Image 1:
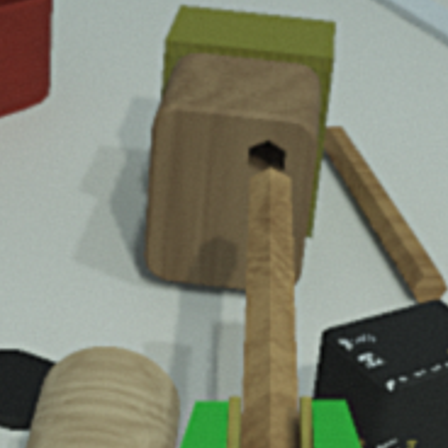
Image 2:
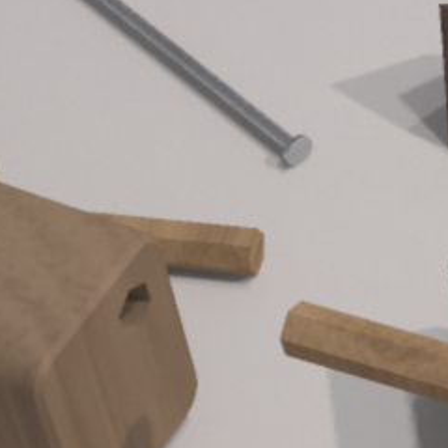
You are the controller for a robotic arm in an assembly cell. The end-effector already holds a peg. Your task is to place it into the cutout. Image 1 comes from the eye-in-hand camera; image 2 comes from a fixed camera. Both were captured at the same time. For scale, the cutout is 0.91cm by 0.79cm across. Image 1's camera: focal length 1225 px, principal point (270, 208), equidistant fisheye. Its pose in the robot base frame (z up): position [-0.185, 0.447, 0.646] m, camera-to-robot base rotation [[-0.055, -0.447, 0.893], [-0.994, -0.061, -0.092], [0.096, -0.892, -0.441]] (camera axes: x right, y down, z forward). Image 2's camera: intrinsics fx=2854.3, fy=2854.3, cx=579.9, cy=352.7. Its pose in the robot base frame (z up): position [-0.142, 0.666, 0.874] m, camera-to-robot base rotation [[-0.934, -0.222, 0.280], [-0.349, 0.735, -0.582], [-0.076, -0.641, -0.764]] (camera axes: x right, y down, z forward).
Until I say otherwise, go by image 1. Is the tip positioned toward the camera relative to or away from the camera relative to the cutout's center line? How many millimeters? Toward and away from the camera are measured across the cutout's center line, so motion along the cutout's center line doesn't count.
7.1 mm toward
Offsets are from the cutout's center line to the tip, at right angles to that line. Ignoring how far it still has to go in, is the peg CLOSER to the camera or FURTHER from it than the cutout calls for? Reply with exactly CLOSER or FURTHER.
CLOSER
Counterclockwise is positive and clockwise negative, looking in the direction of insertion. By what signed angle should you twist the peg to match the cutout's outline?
-6°
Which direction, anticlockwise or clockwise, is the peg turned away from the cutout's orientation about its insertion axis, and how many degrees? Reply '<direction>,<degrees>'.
anticlockwise,6
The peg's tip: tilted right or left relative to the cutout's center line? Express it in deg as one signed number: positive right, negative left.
-3
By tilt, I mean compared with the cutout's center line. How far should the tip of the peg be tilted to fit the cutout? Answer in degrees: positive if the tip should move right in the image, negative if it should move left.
+3°
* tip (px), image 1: (270, 188)
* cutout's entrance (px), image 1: (266, 159)
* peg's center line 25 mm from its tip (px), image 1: (270, 251)
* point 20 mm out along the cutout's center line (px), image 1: (260, 200)
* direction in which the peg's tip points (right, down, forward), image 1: [0.00, -0.44, 0.90]
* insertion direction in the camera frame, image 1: [0.06, -0.44, 0.90]
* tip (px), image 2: (293, 327)
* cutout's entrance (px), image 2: (134, 309)
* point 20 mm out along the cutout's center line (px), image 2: (243, 347)
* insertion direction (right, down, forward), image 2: [-0.89, -0.30, 0.34]
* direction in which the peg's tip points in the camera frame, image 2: [-0.91, -0.26, 0.31]
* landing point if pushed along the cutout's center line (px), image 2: (132, 271)
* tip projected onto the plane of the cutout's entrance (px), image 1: (278, 129)
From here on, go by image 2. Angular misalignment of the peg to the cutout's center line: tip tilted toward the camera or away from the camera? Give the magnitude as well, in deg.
2 degrees toward
